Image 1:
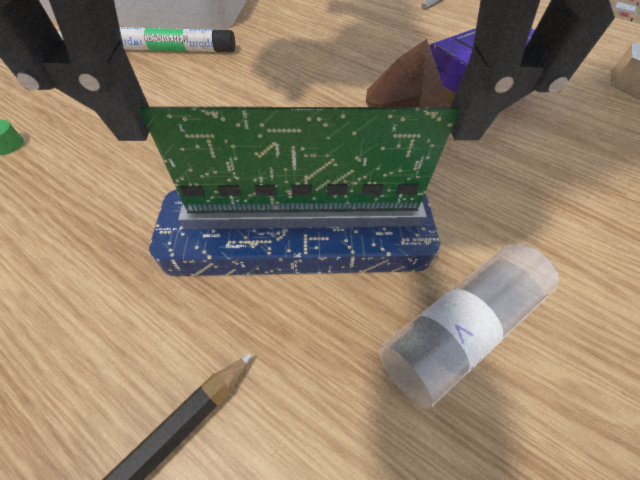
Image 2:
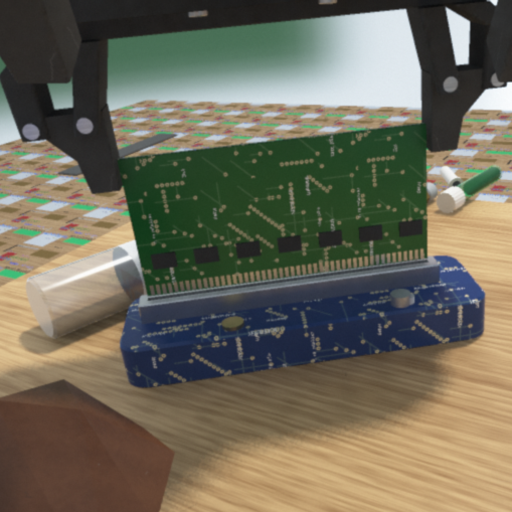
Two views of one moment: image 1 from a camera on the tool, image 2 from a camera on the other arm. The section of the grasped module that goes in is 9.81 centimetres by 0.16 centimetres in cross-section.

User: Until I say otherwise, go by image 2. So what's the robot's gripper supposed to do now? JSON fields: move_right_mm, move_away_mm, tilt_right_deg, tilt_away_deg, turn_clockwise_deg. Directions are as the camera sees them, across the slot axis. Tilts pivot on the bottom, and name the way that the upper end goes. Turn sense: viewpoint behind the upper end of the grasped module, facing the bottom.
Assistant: {"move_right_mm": 0.0, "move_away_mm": 0.0, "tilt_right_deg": 0, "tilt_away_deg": 0, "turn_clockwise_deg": 0}
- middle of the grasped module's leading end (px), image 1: (304, 208)
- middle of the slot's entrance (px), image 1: (304, 210)
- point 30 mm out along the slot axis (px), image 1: (303, 156)
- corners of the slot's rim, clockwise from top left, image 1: (192, 209), (413, 206), (414, 210), (191, 213)
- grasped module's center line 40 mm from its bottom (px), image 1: (303, 129)
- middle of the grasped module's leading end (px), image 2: (290, 276)
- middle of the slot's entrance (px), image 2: (290, 279)
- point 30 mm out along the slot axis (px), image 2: (281, 198)
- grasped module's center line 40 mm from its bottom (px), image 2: (277, 164)
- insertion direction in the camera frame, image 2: [0.08, 0.90, 0.43]
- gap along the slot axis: 1.3 mm
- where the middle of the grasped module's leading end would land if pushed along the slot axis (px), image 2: (290, 279)
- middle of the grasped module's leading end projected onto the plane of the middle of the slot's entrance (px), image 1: (304, 210)
